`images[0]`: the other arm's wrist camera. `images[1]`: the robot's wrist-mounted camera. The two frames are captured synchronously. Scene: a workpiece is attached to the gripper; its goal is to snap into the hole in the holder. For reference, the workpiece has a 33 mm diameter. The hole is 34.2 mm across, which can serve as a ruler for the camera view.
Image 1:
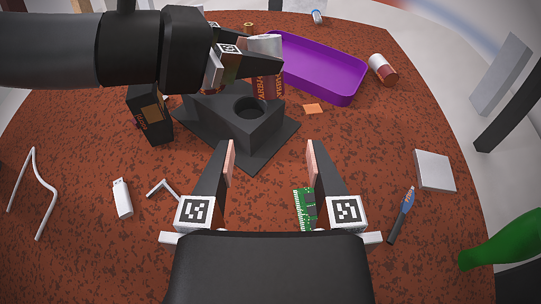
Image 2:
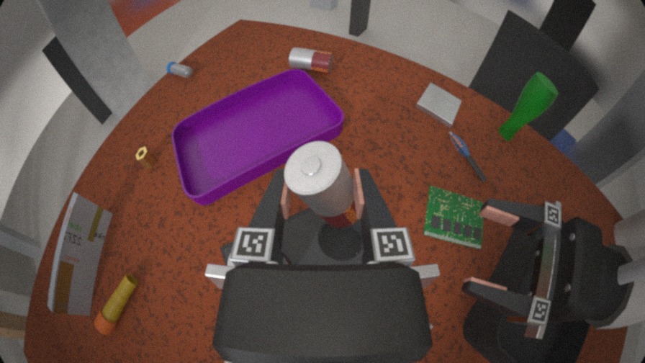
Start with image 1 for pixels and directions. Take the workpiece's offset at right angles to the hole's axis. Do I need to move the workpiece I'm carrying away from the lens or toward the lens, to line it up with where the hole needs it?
I need to move it toward the lens.
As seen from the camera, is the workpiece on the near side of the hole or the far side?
far
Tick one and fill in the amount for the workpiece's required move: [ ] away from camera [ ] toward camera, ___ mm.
Toward camera, 9 mm
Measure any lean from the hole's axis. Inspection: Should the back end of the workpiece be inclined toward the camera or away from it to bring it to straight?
The back end should be inclined 19° toward the camera.
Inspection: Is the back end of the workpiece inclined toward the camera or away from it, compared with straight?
The back end is inclined 19° away from the camera.
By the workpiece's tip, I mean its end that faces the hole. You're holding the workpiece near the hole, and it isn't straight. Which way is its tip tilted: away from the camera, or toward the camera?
toward
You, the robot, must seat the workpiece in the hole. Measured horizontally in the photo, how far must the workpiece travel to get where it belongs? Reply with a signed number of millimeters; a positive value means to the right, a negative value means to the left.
-19 mm
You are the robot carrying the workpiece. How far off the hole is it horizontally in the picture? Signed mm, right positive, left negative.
+19 mm
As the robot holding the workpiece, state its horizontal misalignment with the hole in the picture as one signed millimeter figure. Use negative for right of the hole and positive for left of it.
-19 mm
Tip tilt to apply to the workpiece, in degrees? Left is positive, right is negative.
+6°
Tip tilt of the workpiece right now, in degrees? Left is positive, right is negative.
-6°
